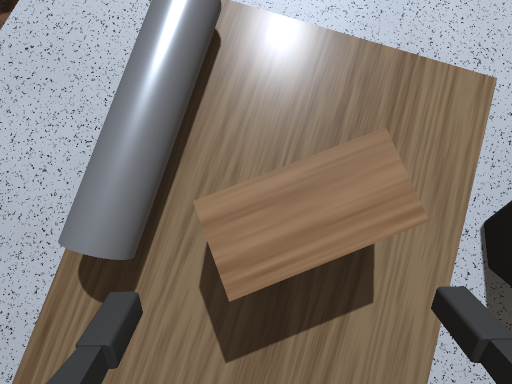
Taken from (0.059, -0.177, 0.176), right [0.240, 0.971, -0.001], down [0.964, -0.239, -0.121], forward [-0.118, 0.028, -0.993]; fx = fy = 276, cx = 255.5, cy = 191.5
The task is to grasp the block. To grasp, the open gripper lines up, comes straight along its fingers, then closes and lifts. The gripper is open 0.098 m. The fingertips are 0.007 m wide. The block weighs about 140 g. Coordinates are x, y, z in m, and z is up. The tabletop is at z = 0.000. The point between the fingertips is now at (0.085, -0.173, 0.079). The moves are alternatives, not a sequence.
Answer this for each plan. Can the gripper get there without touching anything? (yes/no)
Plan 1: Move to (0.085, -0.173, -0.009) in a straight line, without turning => no
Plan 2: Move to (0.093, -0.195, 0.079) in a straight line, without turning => yes
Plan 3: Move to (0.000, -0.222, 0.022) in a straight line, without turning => no
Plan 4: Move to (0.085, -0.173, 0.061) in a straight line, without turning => yes
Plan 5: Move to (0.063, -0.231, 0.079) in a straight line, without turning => yes
